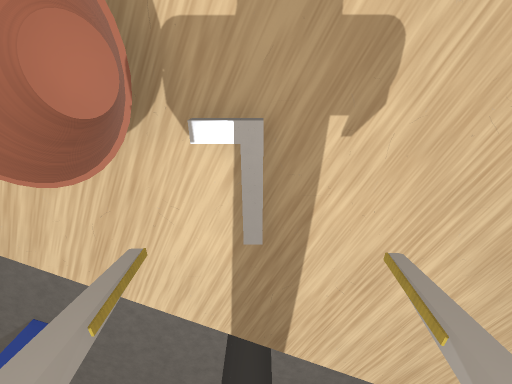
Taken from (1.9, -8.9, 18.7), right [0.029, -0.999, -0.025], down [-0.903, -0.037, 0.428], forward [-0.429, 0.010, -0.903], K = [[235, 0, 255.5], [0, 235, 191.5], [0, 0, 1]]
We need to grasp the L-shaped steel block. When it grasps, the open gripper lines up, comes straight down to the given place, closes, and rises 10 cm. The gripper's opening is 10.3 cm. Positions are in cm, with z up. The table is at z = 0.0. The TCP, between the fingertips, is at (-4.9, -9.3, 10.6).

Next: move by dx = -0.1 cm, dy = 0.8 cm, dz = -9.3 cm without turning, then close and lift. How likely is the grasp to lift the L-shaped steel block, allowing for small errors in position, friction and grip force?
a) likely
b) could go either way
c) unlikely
c

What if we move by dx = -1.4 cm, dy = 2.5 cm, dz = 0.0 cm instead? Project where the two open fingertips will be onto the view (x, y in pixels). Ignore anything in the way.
(98, 272) and (321, 277)

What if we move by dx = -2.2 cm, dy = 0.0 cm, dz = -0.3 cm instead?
(157, 283) and (369, 287)

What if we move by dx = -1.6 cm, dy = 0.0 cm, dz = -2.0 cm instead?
(168, 251) and (358, 254)

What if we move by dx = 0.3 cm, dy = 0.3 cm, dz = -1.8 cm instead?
(154, 223) and (361, 226)

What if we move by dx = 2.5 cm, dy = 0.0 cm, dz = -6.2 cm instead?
(183, 155) and (348, 157)

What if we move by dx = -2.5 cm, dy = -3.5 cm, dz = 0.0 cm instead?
(228, 295) and (445, 300)

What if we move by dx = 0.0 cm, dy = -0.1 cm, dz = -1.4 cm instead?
(161, 233) and (373, 236)

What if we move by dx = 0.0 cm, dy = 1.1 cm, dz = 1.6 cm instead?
(99, 278) and (374, 284)
